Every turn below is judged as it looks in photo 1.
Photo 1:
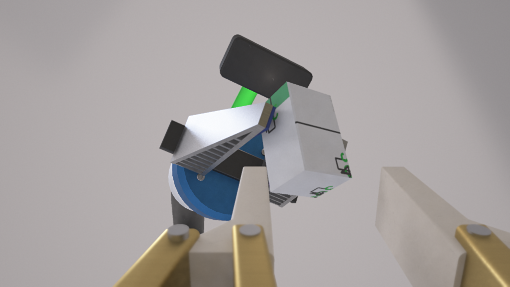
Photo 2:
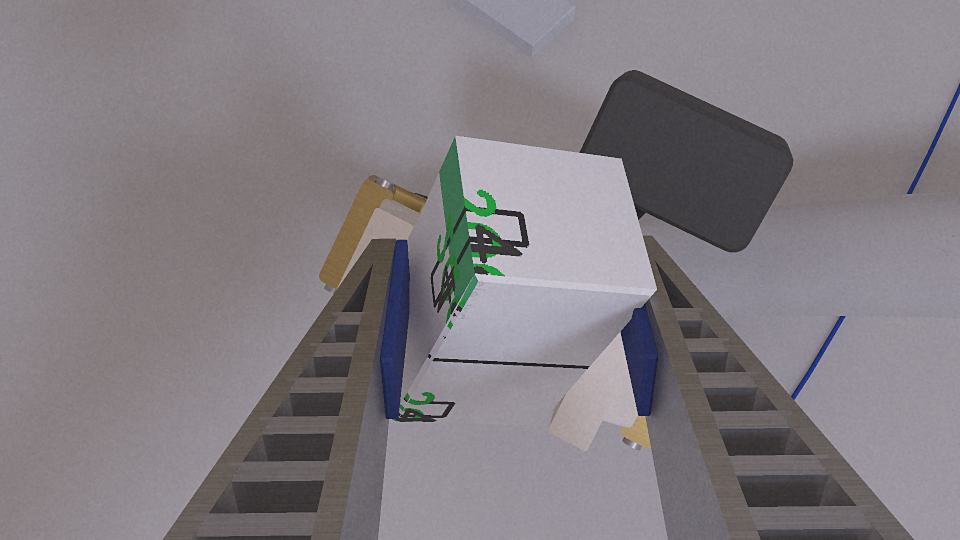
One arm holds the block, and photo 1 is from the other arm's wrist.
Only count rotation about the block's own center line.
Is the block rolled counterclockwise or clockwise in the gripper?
counterclockwise
